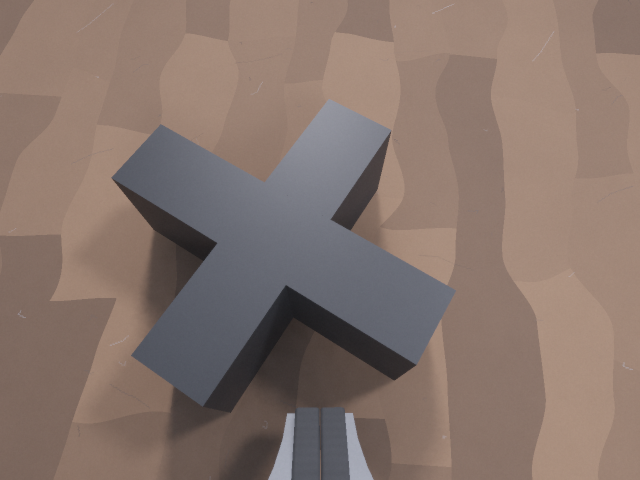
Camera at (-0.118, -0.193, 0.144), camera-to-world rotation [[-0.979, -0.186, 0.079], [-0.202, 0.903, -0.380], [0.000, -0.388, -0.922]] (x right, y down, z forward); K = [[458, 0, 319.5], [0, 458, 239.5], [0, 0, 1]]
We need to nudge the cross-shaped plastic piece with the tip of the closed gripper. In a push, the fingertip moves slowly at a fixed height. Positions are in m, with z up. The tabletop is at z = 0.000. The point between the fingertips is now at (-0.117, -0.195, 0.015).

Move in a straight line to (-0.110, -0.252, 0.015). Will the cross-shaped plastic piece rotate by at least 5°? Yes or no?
Yes
